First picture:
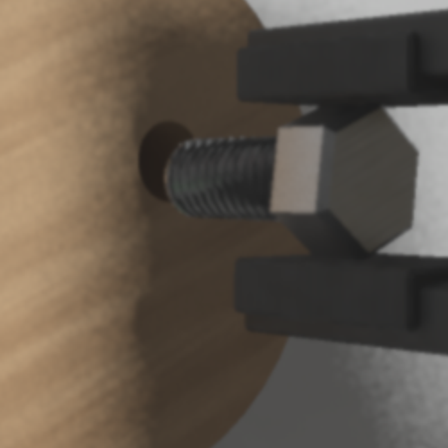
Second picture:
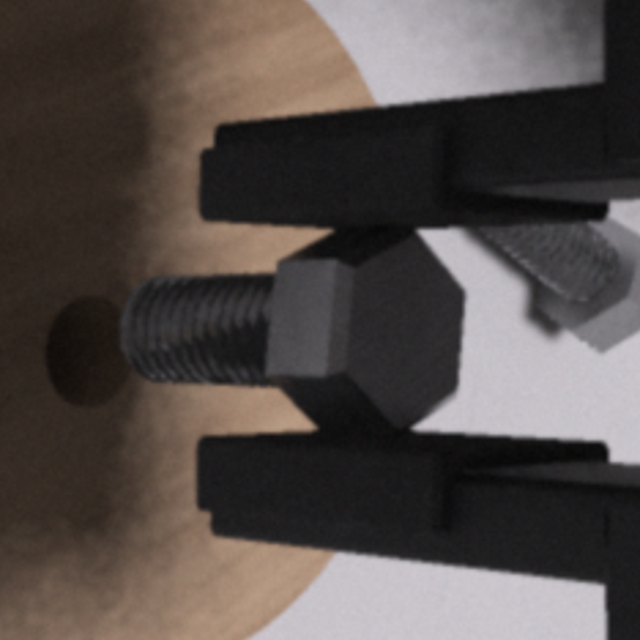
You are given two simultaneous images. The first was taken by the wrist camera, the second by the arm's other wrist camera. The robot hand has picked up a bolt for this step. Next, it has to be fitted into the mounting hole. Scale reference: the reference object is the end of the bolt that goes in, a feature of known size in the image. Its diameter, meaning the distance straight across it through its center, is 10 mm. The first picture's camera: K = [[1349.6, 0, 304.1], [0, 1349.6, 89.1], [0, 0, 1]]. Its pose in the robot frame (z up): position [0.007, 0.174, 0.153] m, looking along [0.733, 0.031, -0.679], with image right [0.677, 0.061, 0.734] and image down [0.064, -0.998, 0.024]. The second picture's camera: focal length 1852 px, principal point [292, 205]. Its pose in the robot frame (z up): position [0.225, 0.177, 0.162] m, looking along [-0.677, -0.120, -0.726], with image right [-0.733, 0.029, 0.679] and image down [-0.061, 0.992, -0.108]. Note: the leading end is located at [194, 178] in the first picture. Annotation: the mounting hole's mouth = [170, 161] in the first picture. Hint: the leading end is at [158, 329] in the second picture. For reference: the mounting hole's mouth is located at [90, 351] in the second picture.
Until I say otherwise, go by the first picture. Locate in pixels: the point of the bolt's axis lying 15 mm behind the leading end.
[278, 178]

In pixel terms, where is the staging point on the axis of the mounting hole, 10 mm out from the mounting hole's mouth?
[221, 158]

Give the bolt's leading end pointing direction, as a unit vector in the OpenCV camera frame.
[-0.71, 0.04, 0.70]

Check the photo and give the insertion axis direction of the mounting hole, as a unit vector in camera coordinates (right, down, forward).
[-0.71, 0.08, 0.70]

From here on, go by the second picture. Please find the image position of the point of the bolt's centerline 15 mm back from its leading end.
[274, 330]

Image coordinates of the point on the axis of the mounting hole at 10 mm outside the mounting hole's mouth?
[161, 357]

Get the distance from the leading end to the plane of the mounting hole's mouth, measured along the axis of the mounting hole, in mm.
7.1

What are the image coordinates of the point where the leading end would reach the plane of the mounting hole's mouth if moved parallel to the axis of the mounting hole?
[108, 325]

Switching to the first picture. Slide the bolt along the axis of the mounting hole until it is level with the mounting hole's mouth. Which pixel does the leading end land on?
[157, 180]

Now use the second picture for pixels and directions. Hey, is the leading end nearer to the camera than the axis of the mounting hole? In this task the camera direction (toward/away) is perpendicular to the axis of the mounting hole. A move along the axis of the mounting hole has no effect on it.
no

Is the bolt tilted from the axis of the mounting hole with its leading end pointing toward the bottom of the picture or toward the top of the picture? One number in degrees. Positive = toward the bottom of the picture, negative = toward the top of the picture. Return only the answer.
2
